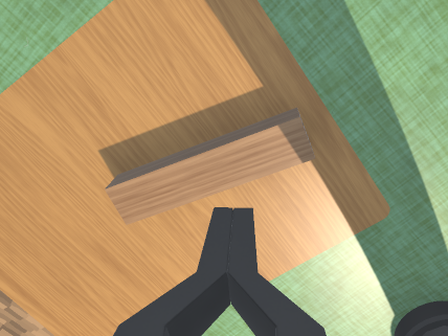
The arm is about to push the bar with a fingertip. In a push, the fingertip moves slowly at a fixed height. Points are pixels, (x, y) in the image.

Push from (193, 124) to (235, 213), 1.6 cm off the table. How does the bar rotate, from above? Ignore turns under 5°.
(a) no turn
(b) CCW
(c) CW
c
